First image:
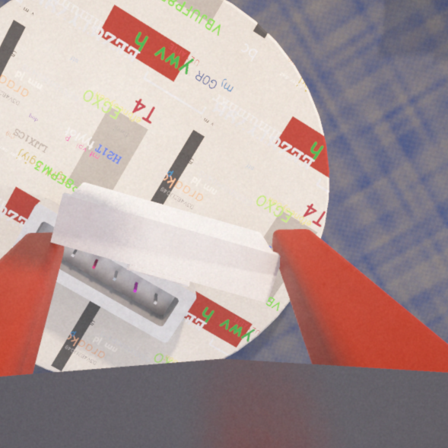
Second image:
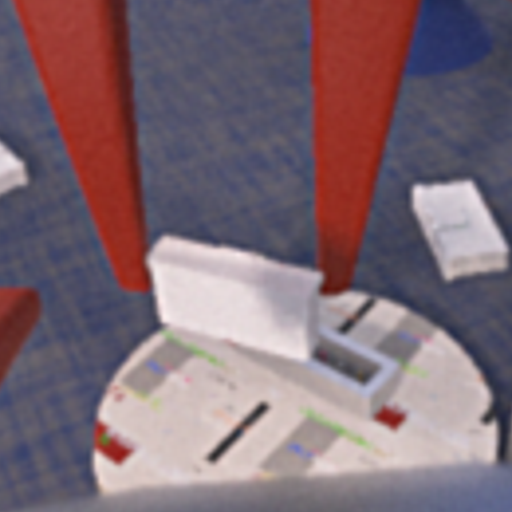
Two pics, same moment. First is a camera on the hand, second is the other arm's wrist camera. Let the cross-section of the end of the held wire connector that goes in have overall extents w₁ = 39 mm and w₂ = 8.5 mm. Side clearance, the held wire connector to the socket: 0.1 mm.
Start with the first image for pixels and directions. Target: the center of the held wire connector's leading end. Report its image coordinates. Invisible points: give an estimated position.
(166, 226)
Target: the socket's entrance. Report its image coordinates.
(103, 275)
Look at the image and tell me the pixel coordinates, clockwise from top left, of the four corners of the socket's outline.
(42, 220), (180, 299), (162, 327), (25, 250)
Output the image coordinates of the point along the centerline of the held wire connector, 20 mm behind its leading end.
(166, 249)
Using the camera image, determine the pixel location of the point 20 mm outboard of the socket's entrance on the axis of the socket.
(94, 301)
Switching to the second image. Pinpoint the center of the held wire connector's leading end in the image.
(239, 330)
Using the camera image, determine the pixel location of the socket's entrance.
(313, 345)
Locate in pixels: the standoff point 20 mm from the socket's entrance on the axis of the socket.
(311, 289)
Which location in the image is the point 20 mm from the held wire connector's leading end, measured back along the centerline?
(231, 267)
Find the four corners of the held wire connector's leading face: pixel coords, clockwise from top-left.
(176, 300), (321, 338), (307, 362), (160, 322)
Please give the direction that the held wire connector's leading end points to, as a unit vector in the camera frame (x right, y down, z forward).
[0.00, 0.73, 0.69]
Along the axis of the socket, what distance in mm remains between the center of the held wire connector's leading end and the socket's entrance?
20.5 mm
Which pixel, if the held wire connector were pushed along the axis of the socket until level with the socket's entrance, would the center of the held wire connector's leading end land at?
(246, 388)
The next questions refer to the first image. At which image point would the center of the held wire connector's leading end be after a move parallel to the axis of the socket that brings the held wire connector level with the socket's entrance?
(166, 208)
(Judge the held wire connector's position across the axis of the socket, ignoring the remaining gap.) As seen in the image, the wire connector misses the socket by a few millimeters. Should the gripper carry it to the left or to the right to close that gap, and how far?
To the left, 15.6 mm
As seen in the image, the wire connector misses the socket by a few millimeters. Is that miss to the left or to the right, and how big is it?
To the right, 15.6 mm
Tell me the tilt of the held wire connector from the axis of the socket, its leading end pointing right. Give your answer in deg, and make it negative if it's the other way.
0
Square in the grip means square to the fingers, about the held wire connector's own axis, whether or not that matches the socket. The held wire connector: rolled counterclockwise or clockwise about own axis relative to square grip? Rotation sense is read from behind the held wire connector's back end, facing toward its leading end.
Clockwise
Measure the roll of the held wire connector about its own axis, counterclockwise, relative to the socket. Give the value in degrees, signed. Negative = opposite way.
15
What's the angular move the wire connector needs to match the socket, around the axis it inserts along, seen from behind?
15 degrees clockwise
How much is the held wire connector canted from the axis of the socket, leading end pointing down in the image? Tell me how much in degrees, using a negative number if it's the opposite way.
0
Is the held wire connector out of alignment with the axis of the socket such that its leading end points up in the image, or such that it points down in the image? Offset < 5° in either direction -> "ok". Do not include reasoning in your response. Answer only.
ok
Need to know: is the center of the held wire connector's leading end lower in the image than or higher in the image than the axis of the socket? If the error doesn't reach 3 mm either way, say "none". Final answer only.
Higher
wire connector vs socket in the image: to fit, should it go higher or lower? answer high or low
low
